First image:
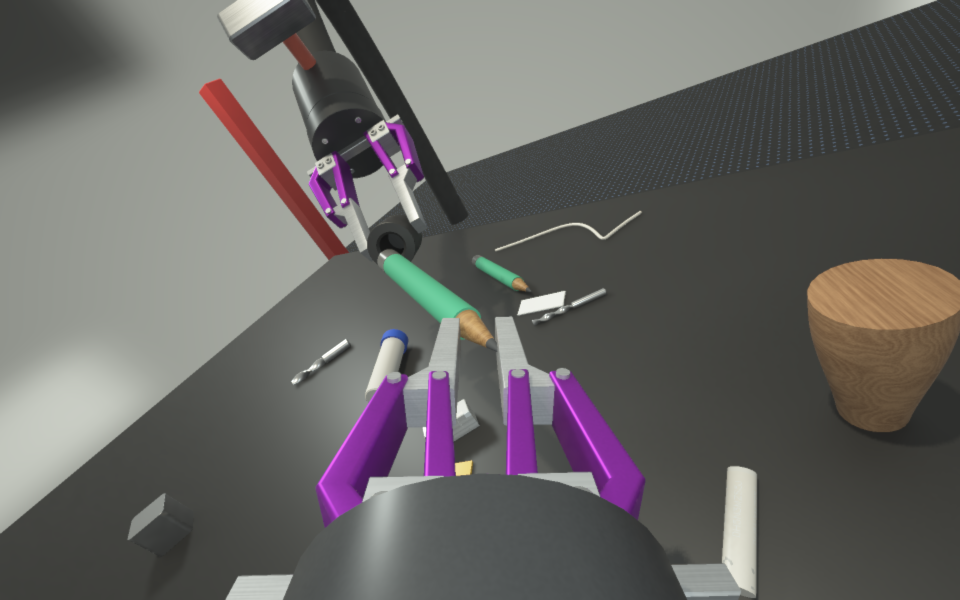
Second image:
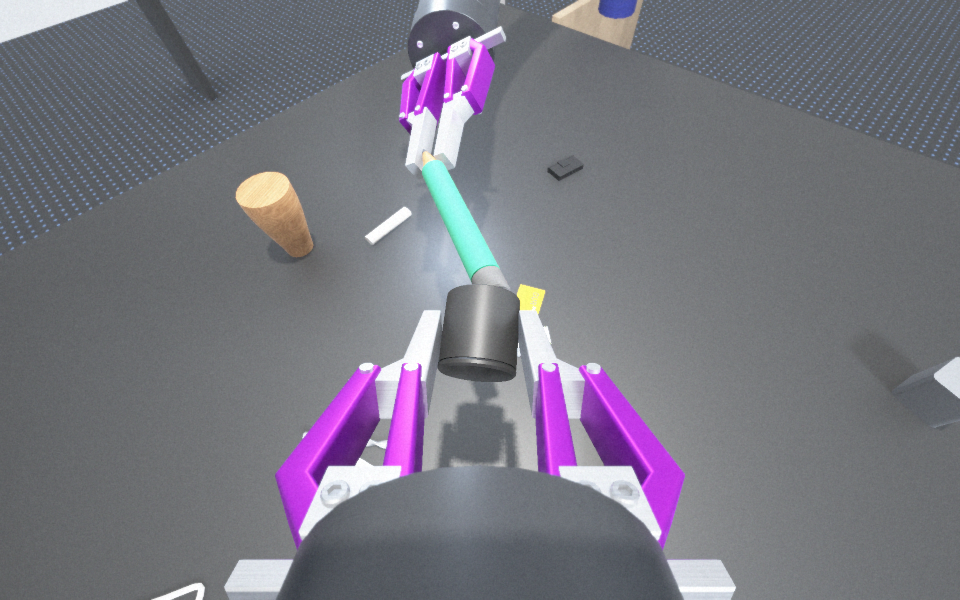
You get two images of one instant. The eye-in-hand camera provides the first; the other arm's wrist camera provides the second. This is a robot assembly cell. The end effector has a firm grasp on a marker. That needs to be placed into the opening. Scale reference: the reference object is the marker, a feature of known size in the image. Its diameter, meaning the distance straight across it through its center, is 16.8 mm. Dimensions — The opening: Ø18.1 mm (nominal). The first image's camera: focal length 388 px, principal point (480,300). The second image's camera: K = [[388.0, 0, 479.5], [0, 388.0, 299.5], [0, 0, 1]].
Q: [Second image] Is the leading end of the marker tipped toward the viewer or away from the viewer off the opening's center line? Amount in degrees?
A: 18° toward
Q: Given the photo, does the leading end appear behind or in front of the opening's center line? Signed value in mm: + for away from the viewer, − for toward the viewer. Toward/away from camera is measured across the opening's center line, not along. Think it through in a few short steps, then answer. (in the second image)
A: The second image: leading end at (496,296), opening at (483,299)
The first image: leading end at (388,260), opening at (391,246)
Let g be the gap along the axis, d the offset away from the second image's camera, and s the offset to the right in the second image
s ≈ 5.9 mm
In the second image it looks 2.0 mm out along the axis: 0.92 g - 0.38 d + 0.01 s = 2.0
In the first image it looks 5.0 mm across the axis (right is positive): 0.96 d - 0.28 s = 5.0
Solving: g = 5.0 mm, d = 6.9 mm
So: 6.9
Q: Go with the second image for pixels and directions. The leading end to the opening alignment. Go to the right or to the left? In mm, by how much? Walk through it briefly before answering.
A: Leading end at (496,296), opening at (483,299)
Gap along the axis ≈ 4.9 mm
Pushed straight in, it lands at (495,305)
Its miss has a component of 12.1 px to the right
Scale that way ≈ 2.03 px/mm
Offset = 12.1 / 2.03 = 6.0 mm
So: 6.0 mm left
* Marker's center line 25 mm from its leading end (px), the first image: (400,269)
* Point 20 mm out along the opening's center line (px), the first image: (385,253)
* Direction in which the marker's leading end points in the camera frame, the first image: [-0.50, -0.34, 0.80]
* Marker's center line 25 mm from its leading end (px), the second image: (479,263)
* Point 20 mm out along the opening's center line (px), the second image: (487,262)
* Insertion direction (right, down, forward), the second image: [-0.09, 0.92, -0.38]
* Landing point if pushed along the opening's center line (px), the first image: (389,258)
